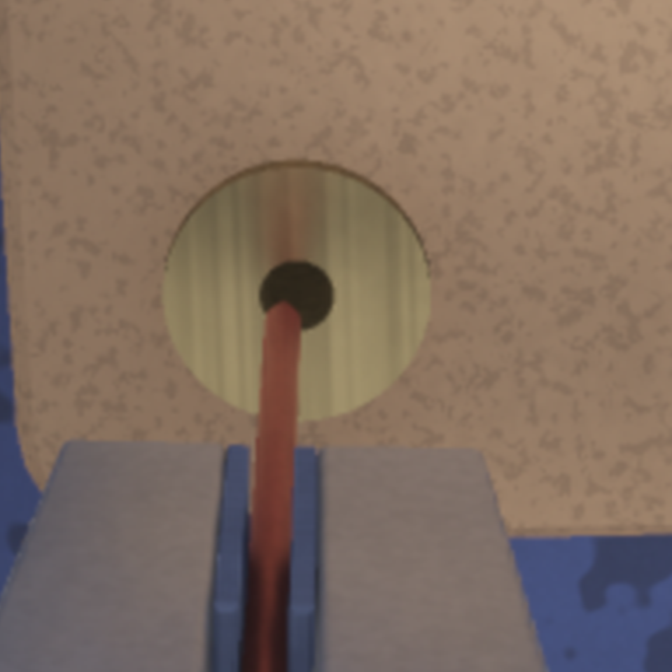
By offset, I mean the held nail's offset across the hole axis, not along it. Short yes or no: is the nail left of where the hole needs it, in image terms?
Yes
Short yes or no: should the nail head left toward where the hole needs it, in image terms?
No
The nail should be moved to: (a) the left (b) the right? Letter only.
b
